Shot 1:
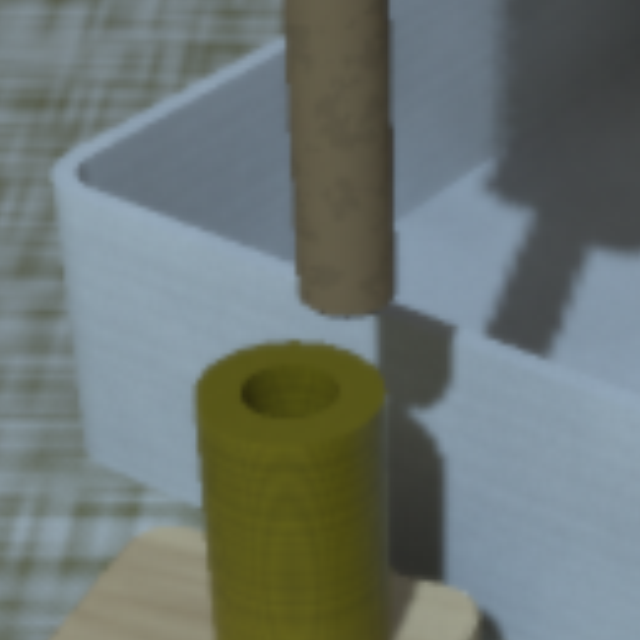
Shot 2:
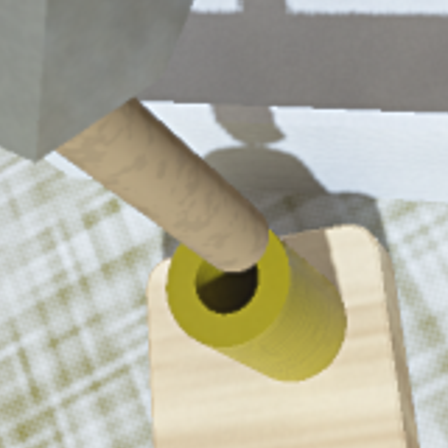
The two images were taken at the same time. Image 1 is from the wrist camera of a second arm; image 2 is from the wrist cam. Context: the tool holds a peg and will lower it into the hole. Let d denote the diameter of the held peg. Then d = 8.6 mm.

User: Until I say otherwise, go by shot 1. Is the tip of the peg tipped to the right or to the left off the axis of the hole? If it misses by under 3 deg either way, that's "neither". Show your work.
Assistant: Tip at (347, 297)
20 mm back along its center line: (339, 86)
If it were straight, that would be at (339, 89)
The difference has a component of 0.1 px to the left
At about 12.26 px/mm, that's 0.1 / 12.26 = 0.0 mm
Its back end leans asin(0.0 / 20) = 0° that way
So: neither
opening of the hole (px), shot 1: (290, 391)
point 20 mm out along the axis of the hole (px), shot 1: (279, 194)
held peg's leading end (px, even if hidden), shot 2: (237, 238)
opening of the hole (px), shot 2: (226, 280)
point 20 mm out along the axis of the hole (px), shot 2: (168, 240)
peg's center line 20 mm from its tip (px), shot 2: (174, 187)
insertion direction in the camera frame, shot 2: [0.31, 0.41, 0.86]
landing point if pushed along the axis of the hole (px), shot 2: (261, 257)
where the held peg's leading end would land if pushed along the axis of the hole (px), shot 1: (350, 390)
